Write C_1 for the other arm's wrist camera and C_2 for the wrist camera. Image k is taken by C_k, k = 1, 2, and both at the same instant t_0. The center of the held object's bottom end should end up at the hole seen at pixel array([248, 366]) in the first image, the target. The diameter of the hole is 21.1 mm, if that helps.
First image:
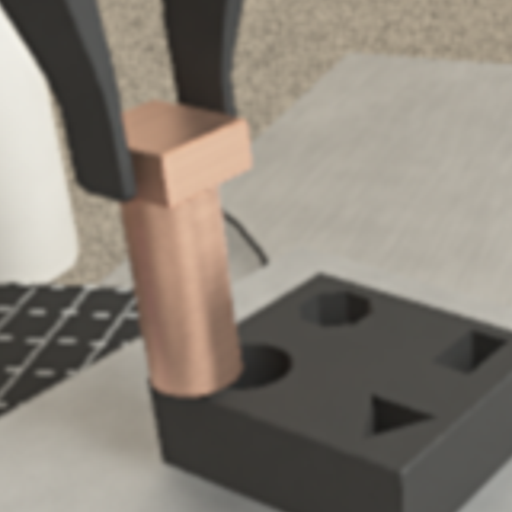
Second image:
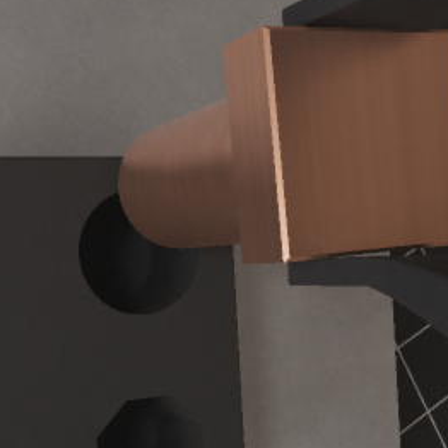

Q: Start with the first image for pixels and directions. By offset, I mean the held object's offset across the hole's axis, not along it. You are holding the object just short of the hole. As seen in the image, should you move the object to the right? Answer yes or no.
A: Yes

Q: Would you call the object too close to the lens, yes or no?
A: Yes

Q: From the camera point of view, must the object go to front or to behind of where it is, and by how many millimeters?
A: To behind, 3 mm
